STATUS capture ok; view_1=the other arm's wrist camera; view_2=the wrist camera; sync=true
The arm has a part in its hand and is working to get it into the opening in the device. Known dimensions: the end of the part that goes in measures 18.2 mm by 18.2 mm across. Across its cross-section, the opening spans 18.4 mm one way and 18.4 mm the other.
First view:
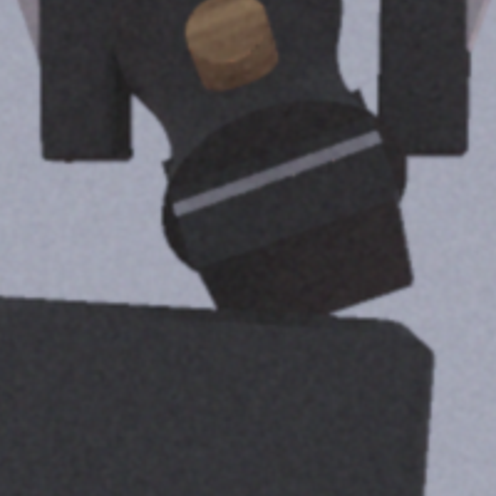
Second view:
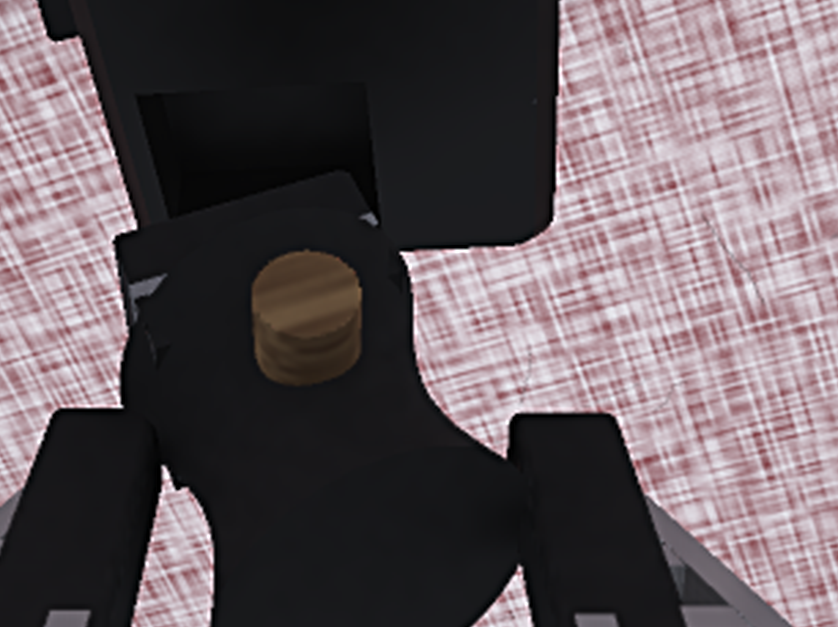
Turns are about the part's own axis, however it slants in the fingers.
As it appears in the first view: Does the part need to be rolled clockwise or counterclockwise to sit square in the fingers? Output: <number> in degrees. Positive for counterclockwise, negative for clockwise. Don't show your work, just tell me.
0
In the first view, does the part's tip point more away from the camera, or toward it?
Toward
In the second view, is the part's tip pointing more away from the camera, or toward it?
Away
